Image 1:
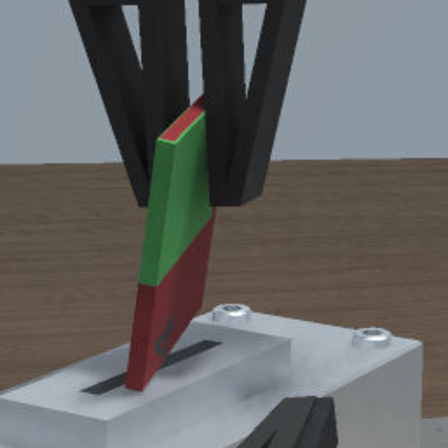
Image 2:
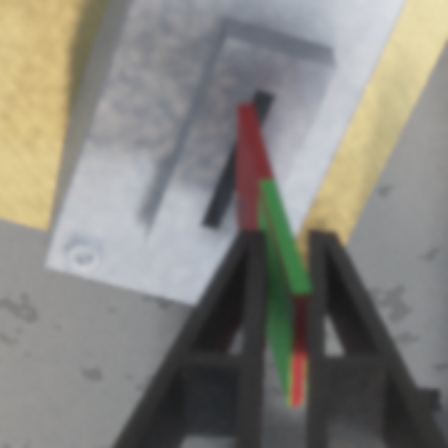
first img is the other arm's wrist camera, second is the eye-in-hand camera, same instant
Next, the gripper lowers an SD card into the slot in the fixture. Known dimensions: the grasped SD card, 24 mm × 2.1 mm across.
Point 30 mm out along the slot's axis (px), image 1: [152, 127]
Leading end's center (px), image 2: [243, 166]
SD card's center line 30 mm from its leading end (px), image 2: [295, 340]
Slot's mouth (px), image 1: [155, 365]

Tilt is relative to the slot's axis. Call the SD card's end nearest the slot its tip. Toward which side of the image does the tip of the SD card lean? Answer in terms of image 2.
Left

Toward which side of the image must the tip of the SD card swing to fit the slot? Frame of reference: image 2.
Right
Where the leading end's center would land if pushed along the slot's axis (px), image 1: [165, 363]
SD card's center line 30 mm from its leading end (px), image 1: [196, 123]
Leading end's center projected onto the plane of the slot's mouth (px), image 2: [243, 156]

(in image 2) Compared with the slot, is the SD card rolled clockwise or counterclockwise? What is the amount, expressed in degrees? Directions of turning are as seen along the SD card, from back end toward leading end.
Counterclockwise, 20°

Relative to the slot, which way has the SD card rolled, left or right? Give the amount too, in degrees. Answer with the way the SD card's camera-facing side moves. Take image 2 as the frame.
Left, 20°
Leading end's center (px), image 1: [165, 345]
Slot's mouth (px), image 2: [236, 163]
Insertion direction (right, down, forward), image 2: [-0.06, -0.44, 0.89]
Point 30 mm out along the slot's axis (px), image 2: [241, 310]
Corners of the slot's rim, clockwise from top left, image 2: [256, 89], [276, 94], [218, 231], [199, 226]

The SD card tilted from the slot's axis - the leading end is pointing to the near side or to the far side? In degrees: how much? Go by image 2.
Near side, 10°

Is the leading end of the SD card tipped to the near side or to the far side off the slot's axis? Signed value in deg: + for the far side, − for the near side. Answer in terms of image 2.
-10

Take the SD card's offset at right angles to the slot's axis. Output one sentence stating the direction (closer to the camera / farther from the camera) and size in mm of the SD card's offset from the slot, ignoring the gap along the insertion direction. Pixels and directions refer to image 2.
The SD card is 1.1 mm closer to the camera.

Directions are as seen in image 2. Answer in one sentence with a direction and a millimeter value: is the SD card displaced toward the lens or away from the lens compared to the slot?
It is displaced 1.1 mm toward the lens.

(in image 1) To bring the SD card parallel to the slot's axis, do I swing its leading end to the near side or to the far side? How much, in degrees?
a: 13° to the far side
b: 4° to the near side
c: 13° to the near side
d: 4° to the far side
c
